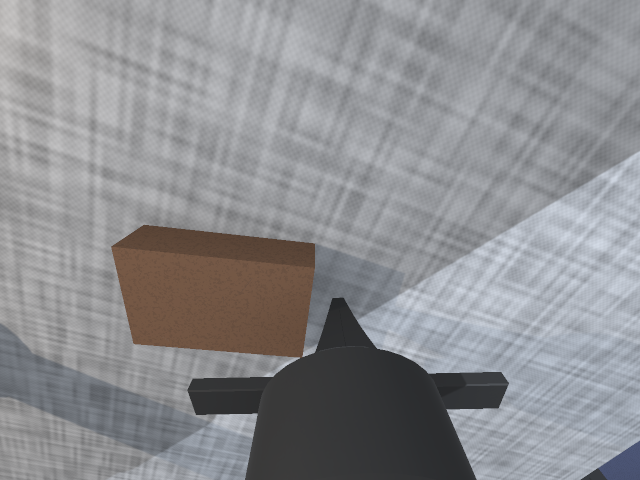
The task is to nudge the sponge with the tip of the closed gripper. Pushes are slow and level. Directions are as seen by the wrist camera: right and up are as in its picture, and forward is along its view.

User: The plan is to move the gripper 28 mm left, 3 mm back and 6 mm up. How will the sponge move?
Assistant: It slides along with almost no turn.

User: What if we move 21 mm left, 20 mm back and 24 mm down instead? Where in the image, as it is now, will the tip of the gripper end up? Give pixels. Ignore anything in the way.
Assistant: (300, 361)
